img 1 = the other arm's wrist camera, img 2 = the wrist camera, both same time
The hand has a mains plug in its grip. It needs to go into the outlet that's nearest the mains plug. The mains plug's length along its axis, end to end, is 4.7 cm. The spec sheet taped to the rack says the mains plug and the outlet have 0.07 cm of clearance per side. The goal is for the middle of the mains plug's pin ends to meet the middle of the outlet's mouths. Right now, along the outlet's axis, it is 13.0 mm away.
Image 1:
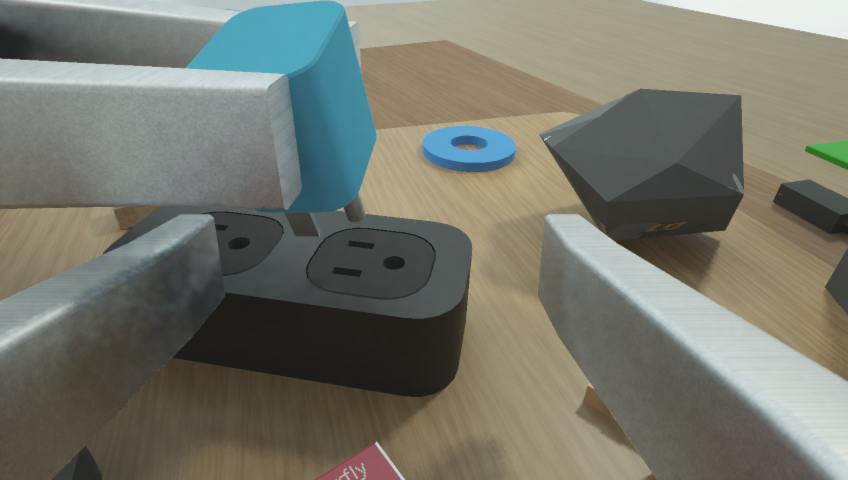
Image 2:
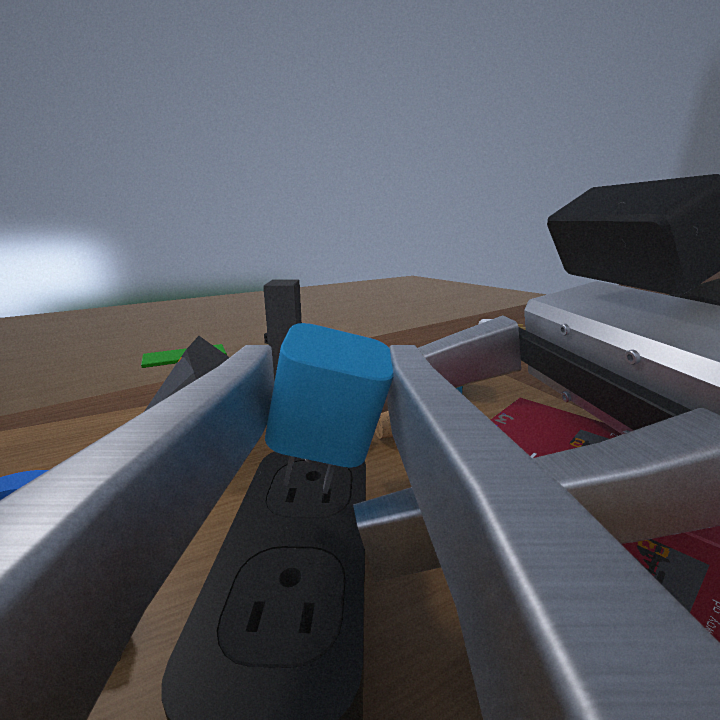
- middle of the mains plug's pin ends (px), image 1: (334,217)
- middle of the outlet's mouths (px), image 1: (372,260)
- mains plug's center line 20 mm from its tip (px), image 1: (311,154)
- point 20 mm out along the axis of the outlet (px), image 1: (369,194)
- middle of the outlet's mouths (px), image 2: (311,485)
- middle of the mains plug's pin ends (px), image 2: (308,471)
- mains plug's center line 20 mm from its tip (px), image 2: (320,424)
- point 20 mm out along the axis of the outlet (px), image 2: (308,438)
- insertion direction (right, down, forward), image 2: [0.00, 0.94, 0.34]
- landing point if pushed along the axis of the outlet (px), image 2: (310,503)
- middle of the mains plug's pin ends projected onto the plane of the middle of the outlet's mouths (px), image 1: (338,258)
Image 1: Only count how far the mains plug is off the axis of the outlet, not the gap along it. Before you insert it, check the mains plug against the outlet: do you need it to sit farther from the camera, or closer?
Closer
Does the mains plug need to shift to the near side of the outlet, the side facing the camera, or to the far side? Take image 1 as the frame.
near
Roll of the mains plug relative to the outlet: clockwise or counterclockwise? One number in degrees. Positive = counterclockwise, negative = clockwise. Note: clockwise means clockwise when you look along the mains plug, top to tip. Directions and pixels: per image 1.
+1
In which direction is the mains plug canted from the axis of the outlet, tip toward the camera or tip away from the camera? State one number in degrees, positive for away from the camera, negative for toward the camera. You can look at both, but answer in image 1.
+12
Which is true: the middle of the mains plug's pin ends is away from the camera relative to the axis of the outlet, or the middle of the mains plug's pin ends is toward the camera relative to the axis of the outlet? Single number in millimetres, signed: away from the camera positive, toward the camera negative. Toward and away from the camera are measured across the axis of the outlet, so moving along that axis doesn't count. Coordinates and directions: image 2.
-9.2
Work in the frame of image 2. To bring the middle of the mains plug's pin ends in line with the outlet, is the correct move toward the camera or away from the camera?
away
